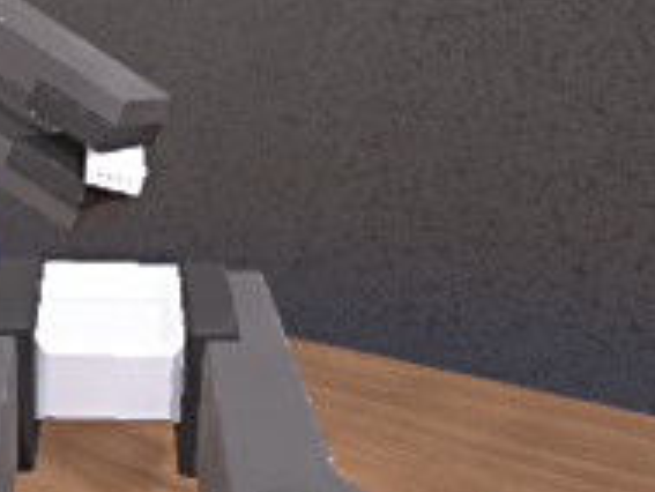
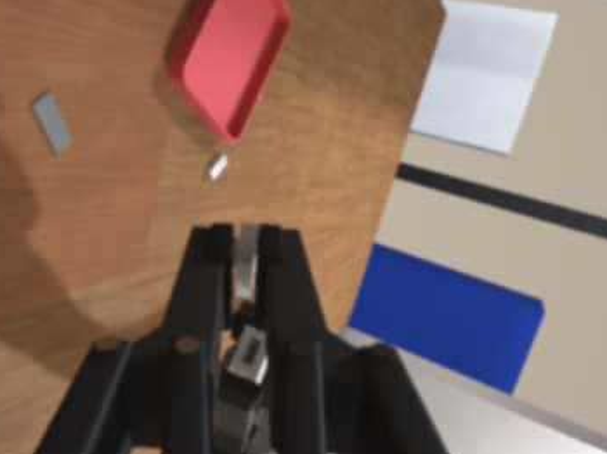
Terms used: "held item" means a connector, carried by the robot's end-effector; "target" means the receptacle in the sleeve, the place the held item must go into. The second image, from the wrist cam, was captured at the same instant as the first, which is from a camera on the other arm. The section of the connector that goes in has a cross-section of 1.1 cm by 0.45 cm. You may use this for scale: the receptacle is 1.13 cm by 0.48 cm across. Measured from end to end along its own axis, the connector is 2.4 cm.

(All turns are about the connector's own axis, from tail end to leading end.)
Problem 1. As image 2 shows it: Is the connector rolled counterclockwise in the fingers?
no
